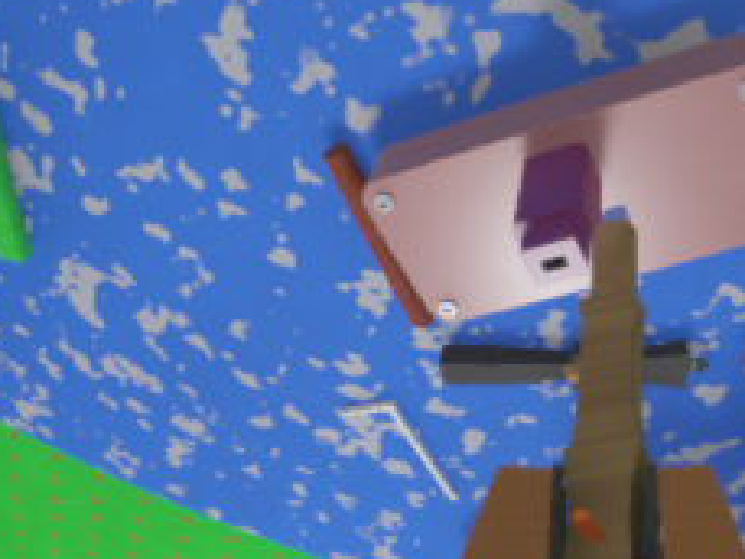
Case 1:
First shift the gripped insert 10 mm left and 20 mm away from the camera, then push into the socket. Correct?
No. Tilt the gripped insert's tail end 6 degrees toward the camera, pivoting on its leading end. Then make that move, and guide it straight in.
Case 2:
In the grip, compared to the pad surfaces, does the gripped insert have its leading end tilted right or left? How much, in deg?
right, 2 degrees
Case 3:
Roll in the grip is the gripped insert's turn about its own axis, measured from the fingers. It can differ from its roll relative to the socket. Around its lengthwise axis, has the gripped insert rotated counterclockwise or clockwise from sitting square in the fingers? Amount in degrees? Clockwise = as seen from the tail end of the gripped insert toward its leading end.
Unclear from this view: probably between 14 degrees counterclockwise and 58 degrees counterclockwise. I'd look again from closer, or from another side.
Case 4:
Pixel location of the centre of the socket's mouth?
x=554, y=263
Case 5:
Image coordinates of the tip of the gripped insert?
x=616, y=209
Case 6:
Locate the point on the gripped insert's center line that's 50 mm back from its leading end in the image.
x=607, y=483
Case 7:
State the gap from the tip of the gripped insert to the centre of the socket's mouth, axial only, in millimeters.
10 mm
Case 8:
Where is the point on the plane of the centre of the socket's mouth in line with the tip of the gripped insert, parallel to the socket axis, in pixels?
x=615, y=174
